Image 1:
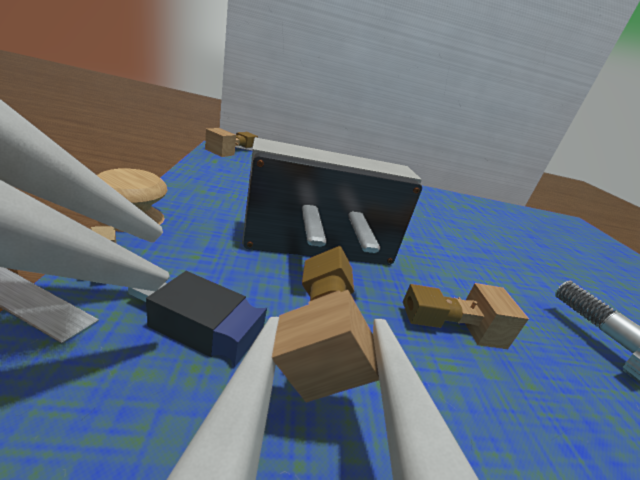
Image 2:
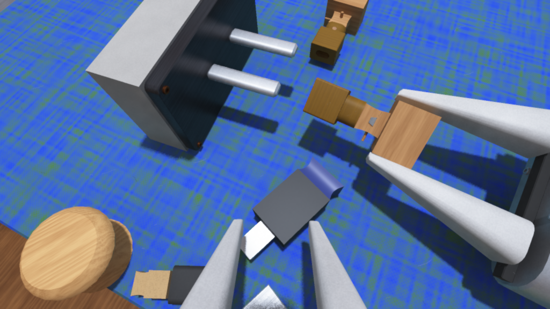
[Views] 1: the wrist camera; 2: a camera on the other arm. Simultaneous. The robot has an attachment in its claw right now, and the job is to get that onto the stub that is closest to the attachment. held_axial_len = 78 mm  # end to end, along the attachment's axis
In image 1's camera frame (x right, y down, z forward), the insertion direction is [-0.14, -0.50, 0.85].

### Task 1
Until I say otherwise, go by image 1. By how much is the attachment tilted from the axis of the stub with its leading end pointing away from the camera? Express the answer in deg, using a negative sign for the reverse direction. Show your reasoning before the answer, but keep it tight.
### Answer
Leading end at (328, 264)
50 mm back along its center line: (327, 321)
If it were straight, that would be at (343, 323)
The difference has a component of 4.9 px toward the camera
At about 1.48 px/mm, that's 4.9 / 1.48 = 3.3 mm
Its tail end leans asin(3.3 / 50) = 4° that way, so its leading end points away from the camera
Final answer: 4

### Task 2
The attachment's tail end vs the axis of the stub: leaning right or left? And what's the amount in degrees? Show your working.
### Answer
Leading end at (328, 264)
50 mm back along its center line: (327, 321)
If it were straight, that would be at (343, 323)
The difference has a component of 14.8 px left
At about 2.06 px/mm, that's 14.8 / 2.06 = 7.2 mm
Its tail end leans asin(7.2 / 50) = 8° that way, so its leading end points right
Final answer: Left, 8 degrees

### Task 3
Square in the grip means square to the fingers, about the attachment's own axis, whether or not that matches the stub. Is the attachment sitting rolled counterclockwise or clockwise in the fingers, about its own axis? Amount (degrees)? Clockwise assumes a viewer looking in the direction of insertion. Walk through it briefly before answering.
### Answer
Across its leading end, its midline runs from (311, 271) to (346, 257)
Square in the fingers, that would run from (308, 264) to (348, 265)
So it's rolled about 27° counterclockwise
Final answer: Counterclockwise, 27 degrees

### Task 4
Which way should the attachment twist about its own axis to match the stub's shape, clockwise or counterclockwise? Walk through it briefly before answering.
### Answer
Across its leading end, its midline runs from (311, 271) to (346, 257)
Matched to the stub, that would run from (309, 260) to (347, 268)
So it's rolled about 39° counterclockwise
Final answer: Clockwise

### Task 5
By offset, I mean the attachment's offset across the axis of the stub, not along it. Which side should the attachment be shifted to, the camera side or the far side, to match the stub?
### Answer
The camera side, 2.8 mm.

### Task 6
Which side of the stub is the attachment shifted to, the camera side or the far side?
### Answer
The far side, 2.8 mm.

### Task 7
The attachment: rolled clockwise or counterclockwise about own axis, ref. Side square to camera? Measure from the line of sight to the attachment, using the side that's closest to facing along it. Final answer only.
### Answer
Counterclockwise
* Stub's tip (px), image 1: (317, 242)
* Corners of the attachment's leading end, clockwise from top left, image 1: (304, 260), (340, 245), (352, 269), (317, 282)
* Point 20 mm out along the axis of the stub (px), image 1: (320, 259)
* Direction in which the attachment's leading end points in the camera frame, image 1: [0.02, -0.48, 0.88]
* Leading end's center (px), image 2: (312, 94)
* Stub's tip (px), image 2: (278, 90)
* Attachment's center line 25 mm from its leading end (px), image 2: (344, 108)
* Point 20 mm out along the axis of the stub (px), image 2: (305, 97)
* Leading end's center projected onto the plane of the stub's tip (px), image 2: (280, 86)
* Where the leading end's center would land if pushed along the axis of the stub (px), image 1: (323, 244)
